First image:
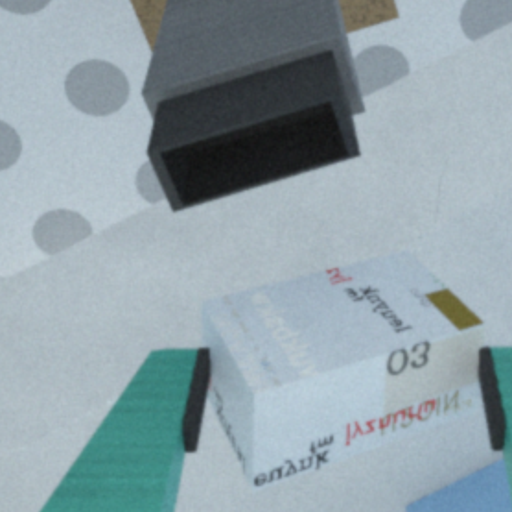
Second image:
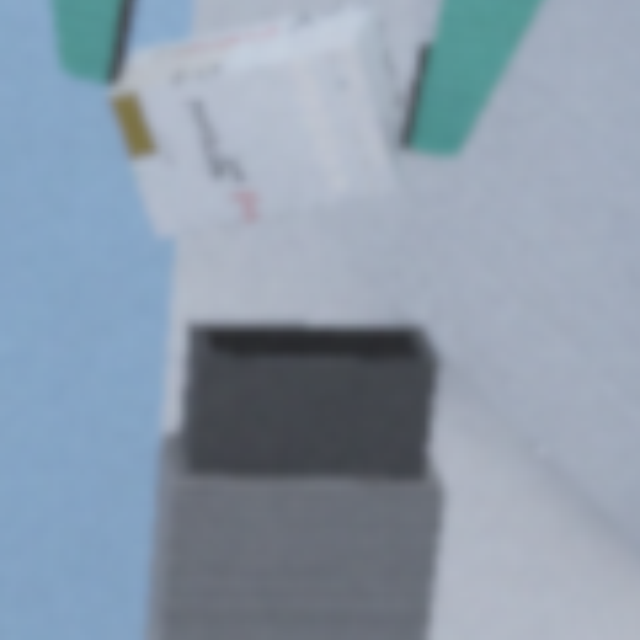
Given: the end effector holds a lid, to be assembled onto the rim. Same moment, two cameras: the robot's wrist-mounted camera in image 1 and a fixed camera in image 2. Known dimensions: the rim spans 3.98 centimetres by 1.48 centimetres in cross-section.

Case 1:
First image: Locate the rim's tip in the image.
(255, 154)
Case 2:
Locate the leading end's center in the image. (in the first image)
(309, 315)
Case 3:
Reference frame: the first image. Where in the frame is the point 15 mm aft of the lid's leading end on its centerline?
(343, 360)
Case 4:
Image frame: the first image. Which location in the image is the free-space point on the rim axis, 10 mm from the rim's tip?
(255, 182)
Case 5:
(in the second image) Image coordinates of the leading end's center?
(287, 191)
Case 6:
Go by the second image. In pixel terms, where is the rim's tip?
(312, 341)
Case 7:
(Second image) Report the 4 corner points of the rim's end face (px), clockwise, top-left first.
(187, 321), (423, 326), (439, 362), (197, 357)
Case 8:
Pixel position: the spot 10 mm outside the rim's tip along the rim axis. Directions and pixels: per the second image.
(318, 285)
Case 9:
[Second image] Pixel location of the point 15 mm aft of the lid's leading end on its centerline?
(261, 113)
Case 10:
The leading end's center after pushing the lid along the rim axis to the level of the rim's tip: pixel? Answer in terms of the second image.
(280, 273)
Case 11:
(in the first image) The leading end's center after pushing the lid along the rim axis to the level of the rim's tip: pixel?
(305, 265)
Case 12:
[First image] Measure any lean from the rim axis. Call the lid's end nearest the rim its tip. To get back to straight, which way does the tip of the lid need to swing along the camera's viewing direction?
Toward the camera
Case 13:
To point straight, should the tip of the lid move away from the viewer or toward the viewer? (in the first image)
toward
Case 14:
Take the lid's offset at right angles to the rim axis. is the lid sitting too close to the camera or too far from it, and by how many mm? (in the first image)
too far from the camera, 27.9 mm
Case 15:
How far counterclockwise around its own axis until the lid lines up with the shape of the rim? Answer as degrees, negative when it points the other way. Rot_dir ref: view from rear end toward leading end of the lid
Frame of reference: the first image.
20
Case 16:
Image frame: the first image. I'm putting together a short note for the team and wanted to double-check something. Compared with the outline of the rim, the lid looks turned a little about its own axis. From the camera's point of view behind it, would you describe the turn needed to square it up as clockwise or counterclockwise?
Counterclockwise
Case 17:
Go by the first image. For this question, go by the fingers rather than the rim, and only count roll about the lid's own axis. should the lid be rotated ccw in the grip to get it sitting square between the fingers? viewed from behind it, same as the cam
yes
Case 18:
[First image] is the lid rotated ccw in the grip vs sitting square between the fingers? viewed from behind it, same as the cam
no
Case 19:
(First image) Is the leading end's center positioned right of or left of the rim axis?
Right
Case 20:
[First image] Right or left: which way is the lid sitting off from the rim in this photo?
right
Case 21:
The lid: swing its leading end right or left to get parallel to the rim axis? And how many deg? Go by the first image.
21 degrees right
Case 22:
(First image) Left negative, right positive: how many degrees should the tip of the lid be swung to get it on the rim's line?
21°
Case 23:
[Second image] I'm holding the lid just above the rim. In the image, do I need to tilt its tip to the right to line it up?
No
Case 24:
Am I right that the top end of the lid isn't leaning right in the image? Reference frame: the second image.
Yes
